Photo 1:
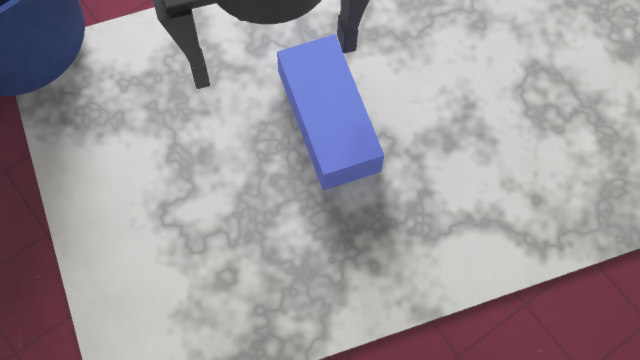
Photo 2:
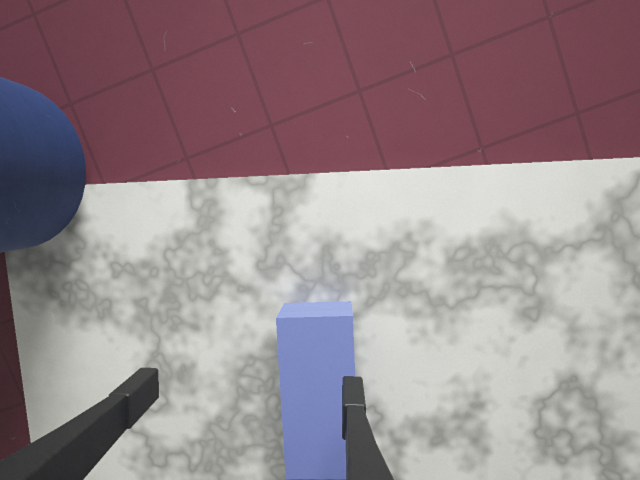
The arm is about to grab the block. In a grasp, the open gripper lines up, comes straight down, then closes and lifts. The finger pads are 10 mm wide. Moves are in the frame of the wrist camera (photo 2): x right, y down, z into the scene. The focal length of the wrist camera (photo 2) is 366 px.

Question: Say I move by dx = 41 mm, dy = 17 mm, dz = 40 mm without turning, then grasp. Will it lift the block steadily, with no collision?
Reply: Yes.

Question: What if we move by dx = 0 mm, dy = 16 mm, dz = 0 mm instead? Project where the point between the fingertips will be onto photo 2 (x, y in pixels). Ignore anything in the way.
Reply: (249, 428)

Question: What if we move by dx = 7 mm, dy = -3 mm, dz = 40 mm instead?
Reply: (279, 348)

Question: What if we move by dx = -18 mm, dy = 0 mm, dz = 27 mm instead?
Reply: (223, 363)

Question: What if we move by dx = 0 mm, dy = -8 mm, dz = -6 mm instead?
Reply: (246, 371)
